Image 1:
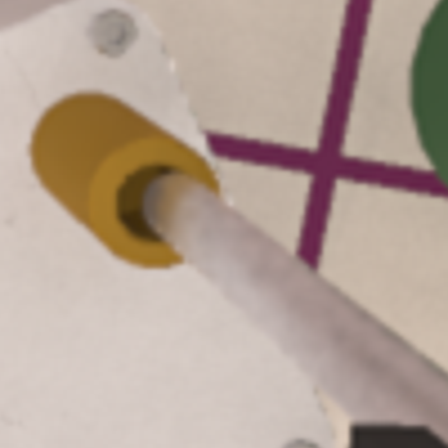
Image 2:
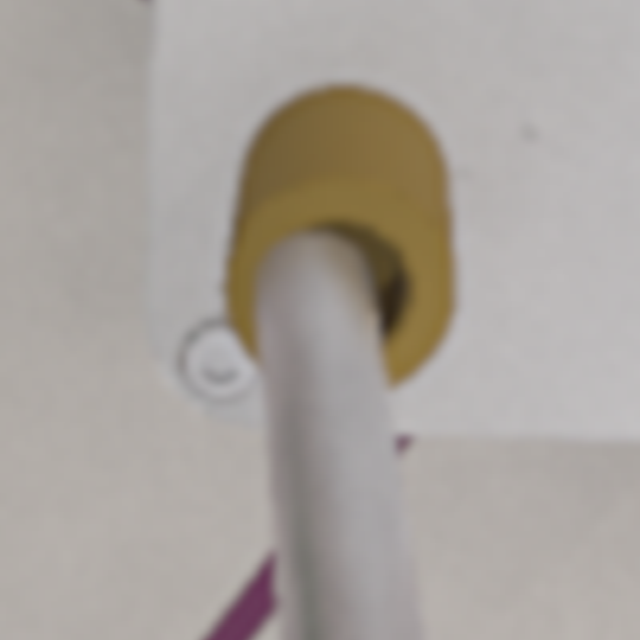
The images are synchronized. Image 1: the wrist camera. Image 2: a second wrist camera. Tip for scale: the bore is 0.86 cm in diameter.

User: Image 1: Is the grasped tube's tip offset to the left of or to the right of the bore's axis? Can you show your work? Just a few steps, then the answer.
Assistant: Tip at (176, 205), bore at (156, 204)
Gap along the axis ≈ 1.1 mm
Pushed straight in, it lands at (173, 203)
Its miss has a component of 16.4 px right
Scale that way ≈ 9.13 px/mm
Offset = 16.4 / 9.13 = 1.8 mm
Final answer: Right

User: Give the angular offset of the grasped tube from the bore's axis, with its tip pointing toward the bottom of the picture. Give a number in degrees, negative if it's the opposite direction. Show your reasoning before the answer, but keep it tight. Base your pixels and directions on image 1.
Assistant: Tip at (176, 205)
50 mm back along its center line: (328, 336)
If it were straight, that would be at (388, 371)
The difference has a component of 33.2 px toward the top of the picture
At about 12.01 px/mm, that's 33.2 / 12.01 = 2.8 mm
Its back end leans asin(2.8 / 50) = 3° that way, so its tip points toward the bottom of the picture
Final answer: +3
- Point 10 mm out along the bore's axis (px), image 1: (188, 230)
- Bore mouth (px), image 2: (340, 291)
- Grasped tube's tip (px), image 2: (313, 286)
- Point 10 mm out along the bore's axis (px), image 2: (338, 339)
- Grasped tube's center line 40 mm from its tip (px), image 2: (345, 577)
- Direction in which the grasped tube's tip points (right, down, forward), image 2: [-0.06, -0.40, 0.91]
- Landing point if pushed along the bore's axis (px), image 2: (313, 281)
